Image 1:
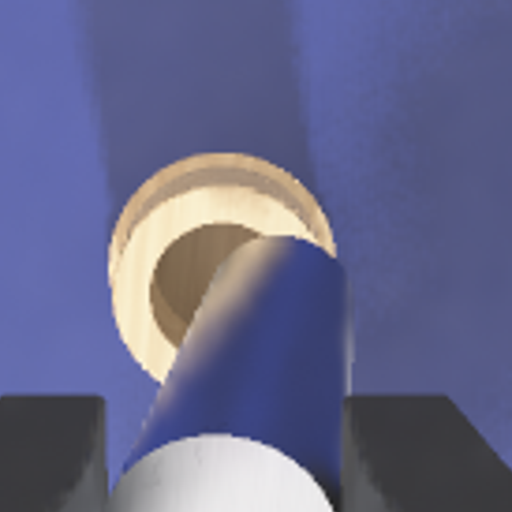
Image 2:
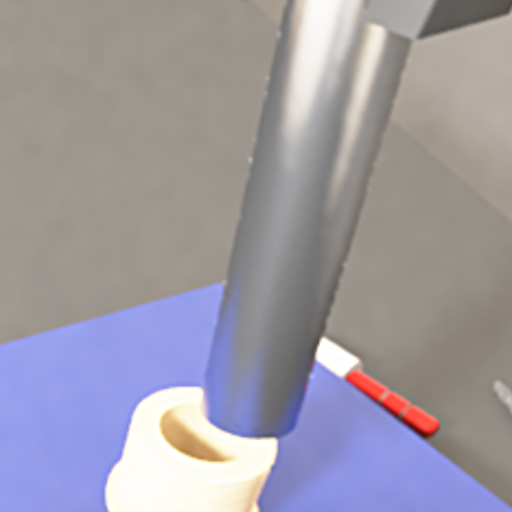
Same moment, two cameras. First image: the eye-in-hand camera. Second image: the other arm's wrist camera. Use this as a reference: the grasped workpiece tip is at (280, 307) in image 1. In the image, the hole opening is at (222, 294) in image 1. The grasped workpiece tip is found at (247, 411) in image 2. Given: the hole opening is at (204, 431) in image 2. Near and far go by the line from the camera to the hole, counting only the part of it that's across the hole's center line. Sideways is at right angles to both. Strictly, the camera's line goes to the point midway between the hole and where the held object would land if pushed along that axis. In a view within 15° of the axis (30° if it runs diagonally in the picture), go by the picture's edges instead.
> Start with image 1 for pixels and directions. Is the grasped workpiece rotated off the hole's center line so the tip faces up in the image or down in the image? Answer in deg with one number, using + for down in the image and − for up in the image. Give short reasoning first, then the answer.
Tip at (280, 307)
50 mm back along its center line: (256, 404)
If it were straight, that would be at (295, 400)
The difference has a component of 4.5 px down in the image
At about 8.5 px/mm, that's 4.5 / 8.5 = 0.5 mm
Its back end leans asin(0.5 / 50) = 1° that way, so its tip points up in the image
Final answer: -1

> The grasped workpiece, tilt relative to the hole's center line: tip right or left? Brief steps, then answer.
Tip at (280, 307)
50 mm back along its center line: (256, 404)
If it were straight, that would be at (295, 400)
The difference has a component of 39.1 px left
At about 8.82 px/mm, that's 39.1 / 8.82 = 4.4 mm
Its back end leans asin(4.4 / 50) = 5° that way, so its tip points right
Final answer: Right

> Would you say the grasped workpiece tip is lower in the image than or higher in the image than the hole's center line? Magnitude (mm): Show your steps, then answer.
Tip at (280, 307), hole at (222, 294)
Gap along the axis ≈ 12.3 mm
Pushed straight in, it lands at (278, 290)
Its miss has a component of 3.6 px up in the image
Scale that way ≈ 6.53 px/mm
Offset = 3.6 / 6.53 = 0.6 mm
Final answer: Higher, 0.6 mm
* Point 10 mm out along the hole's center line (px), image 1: (222, 308)
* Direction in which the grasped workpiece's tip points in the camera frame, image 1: [0.09, -0.16, 0.98]
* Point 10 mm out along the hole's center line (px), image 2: (215, 399)
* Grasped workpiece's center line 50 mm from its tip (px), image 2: (302, 198)
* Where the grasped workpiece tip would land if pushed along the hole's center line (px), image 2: (232, 451)

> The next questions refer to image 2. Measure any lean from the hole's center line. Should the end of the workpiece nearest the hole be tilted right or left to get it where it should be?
left

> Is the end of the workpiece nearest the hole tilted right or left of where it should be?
right

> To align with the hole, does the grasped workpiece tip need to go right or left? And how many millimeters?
Left, 7.4 mm
